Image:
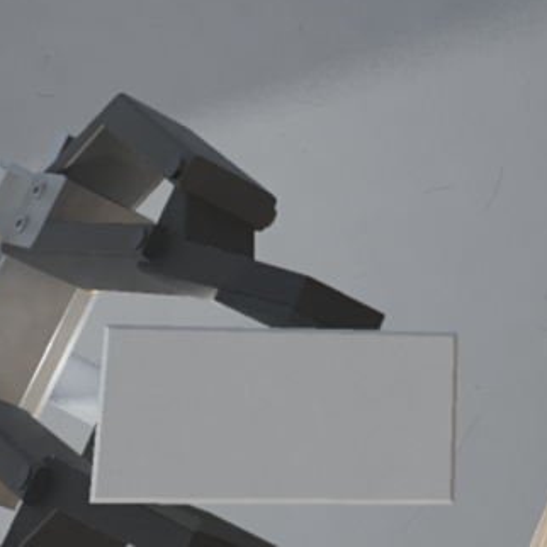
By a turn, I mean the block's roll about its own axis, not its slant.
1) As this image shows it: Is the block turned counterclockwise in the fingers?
yes
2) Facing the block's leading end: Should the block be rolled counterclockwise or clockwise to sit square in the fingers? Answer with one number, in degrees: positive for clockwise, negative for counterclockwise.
21.1
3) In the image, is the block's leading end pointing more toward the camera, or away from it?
toward
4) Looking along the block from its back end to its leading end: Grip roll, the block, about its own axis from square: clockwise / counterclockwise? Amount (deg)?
clockwise, 21.1 degrees
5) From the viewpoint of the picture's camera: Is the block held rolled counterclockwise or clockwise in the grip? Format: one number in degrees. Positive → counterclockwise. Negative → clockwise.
21.1
